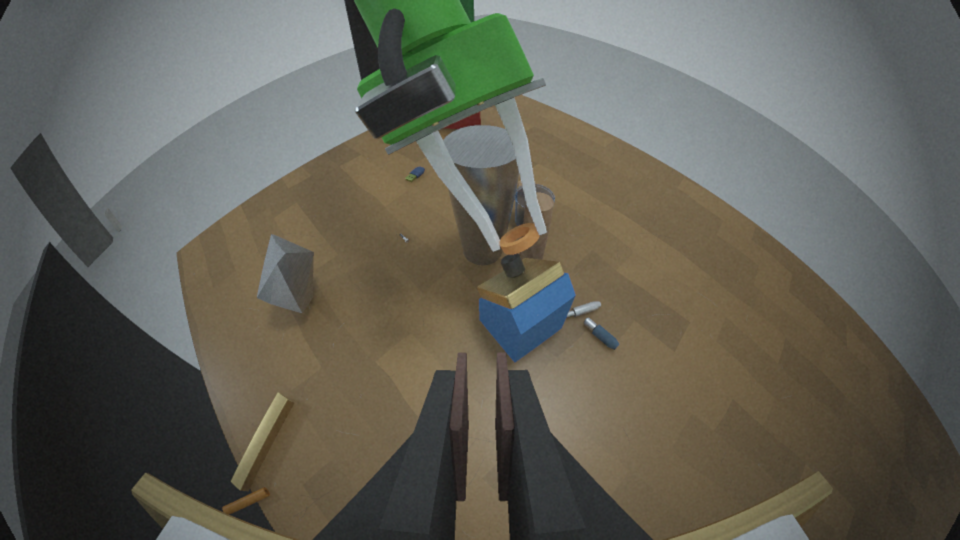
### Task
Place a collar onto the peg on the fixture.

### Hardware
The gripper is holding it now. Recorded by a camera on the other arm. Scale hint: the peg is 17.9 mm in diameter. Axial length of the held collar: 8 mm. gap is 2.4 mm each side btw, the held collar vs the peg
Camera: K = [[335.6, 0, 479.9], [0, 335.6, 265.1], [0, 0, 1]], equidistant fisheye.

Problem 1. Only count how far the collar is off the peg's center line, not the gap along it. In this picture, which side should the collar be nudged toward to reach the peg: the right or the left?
It should be nudged toward the left.
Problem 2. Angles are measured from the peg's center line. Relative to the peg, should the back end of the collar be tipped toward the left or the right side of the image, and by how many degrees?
Toward the right side, 7 degrees
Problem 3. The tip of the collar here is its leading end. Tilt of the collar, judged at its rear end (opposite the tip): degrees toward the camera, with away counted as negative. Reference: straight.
9°
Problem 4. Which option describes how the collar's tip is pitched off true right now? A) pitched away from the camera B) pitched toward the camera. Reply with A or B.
A
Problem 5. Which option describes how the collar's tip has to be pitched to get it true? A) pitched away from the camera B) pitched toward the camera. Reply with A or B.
B
